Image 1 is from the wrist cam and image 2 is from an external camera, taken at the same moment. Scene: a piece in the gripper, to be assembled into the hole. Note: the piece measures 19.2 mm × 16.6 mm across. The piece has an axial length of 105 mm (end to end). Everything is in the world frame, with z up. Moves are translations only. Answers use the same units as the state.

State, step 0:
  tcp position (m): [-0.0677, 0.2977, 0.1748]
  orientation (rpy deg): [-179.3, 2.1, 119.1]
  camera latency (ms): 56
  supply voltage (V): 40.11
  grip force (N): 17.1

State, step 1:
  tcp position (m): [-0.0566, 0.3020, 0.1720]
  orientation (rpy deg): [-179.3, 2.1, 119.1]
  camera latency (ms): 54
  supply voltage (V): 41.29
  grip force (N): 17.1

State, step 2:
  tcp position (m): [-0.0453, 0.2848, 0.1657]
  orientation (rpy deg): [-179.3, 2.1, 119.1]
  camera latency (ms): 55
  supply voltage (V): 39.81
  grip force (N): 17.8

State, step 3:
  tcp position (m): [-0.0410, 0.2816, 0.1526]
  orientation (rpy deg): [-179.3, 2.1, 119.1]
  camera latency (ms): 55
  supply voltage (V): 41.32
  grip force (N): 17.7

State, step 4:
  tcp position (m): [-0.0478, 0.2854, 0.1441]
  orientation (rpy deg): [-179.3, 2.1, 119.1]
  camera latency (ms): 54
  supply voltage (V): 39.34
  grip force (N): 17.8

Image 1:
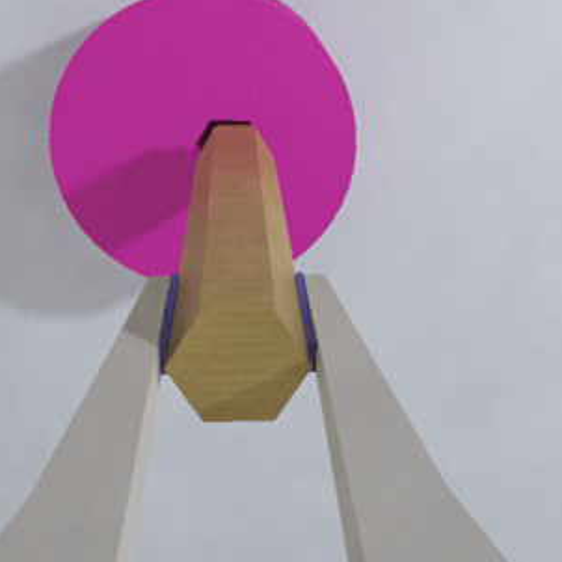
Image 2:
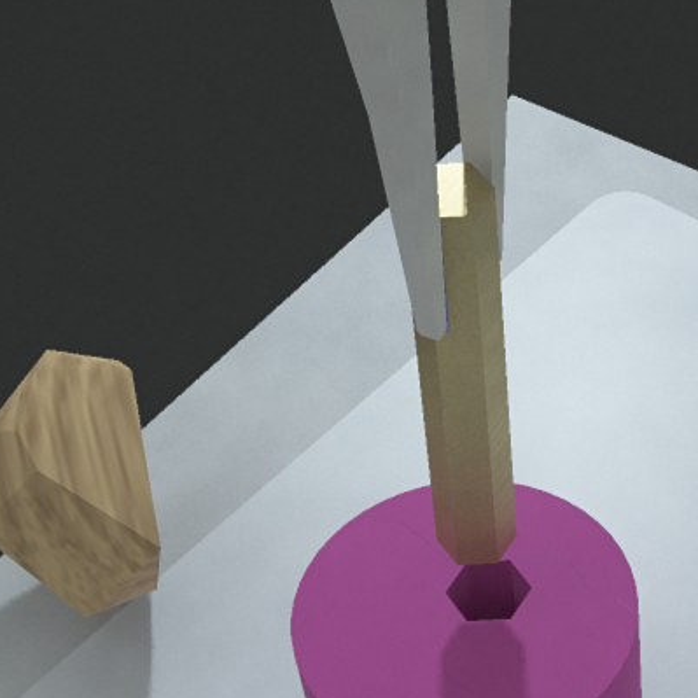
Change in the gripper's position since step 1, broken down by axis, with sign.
[0.0088, -0.0166, -0.0279]
